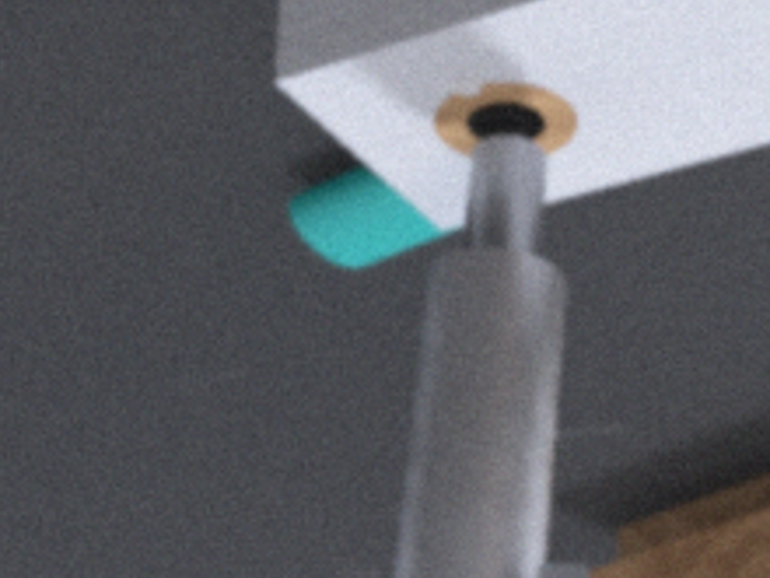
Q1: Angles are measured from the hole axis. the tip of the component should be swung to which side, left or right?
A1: left

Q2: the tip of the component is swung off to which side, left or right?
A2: right

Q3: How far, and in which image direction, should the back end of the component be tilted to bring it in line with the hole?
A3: 5° to the right

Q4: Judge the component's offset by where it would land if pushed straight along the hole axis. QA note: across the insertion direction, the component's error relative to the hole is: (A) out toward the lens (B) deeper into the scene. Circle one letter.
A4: B

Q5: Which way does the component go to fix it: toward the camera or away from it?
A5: Toward the camera, 0.7 mm.
